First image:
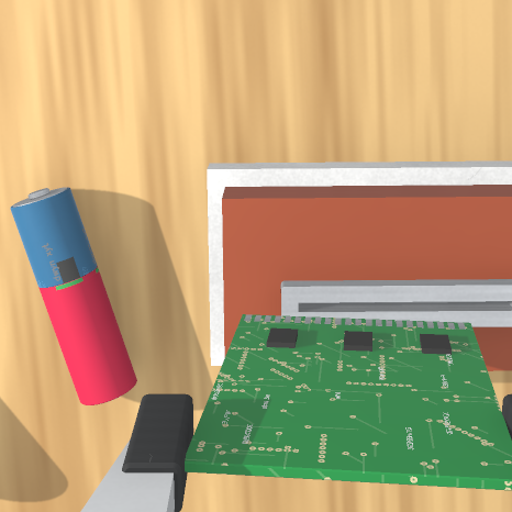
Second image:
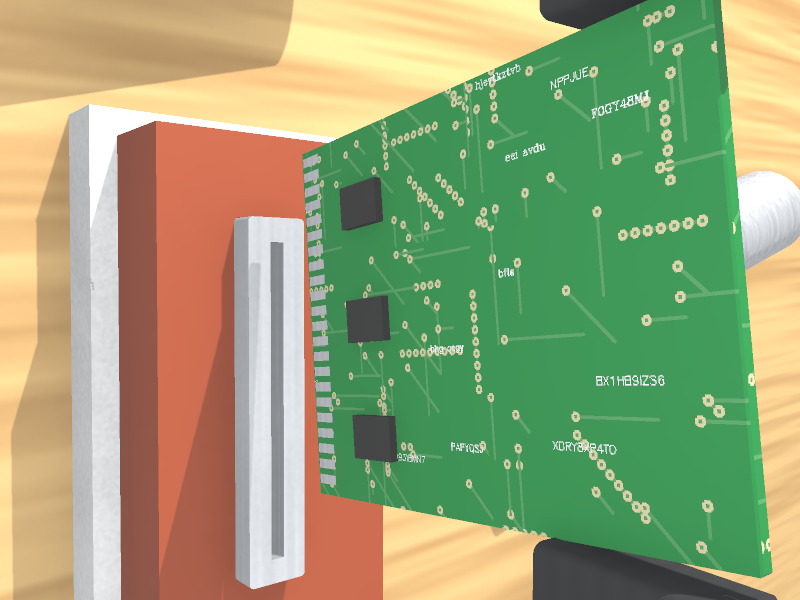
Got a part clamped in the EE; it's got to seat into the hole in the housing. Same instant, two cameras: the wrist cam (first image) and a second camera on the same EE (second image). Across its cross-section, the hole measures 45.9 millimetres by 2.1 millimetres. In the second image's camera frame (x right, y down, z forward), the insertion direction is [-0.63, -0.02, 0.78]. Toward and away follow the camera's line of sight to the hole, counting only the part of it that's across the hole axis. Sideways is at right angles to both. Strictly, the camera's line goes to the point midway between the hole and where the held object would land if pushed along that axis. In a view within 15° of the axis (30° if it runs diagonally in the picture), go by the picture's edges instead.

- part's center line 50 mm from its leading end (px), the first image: (351, 441)
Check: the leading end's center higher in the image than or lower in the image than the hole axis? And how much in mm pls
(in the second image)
higher, 12 mm
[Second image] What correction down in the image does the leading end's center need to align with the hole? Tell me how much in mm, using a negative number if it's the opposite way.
12
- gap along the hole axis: 10 mm
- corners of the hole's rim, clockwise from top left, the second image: (270, 241), (283, 242), (284, 556), (271, 560)
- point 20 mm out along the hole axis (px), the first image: (423, 339)
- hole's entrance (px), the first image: (406, 306)
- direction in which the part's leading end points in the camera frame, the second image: [-0.61, 0.09, 0.79]
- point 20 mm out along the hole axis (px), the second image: (360, 420)
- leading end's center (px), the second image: (315, 321)
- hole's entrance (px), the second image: (277, 401)
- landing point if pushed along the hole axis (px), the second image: (277, 318)
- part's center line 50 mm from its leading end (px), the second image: (631, 282)
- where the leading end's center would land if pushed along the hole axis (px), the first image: (350, 306)
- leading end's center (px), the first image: (355, 322)
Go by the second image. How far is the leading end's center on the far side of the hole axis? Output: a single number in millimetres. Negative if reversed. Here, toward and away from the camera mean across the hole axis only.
-2
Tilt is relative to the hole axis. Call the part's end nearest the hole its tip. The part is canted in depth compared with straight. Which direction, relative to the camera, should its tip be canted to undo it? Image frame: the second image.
Toward the camera
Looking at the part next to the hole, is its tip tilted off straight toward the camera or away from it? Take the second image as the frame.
Its tip is tilted off away from the camera.
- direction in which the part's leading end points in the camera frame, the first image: [0.11, -0.19, 0.98]
